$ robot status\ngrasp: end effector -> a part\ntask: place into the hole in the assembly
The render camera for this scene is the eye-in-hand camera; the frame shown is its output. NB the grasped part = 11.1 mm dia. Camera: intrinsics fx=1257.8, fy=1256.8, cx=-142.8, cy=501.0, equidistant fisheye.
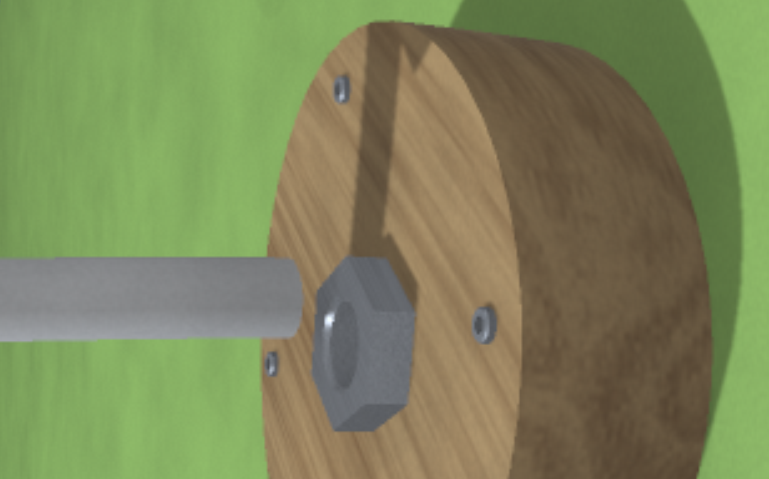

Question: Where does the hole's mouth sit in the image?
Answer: (340,344)
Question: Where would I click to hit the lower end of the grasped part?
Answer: (288,297)
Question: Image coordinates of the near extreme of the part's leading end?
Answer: (302,297)
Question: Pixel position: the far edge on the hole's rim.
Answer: (324,343)
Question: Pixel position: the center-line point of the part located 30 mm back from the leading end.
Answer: (78,298)
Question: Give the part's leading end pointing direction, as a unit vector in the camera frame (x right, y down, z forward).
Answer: [1.00, -0.04, 0.02]
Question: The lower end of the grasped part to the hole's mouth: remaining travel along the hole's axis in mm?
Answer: 4.9 mm
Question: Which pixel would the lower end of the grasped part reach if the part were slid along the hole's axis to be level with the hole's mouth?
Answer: (320,299)
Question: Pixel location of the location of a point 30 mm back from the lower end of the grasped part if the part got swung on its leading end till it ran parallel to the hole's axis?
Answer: (77,291)
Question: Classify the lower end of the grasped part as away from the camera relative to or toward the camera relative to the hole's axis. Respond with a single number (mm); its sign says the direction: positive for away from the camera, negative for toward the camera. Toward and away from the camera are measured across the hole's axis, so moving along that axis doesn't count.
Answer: 7.7
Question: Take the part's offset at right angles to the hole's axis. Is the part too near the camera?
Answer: No
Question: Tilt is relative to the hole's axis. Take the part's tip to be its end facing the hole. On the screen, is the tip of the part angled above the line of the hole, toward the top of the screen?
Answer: Yes
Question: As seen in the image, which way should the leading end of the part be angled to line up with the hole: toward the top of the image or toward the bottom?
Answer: bottom
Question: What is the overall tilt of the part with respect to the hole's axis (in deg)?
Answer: 2°
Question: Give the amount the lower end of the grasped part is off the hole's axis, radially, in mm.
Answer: 9.8 mm
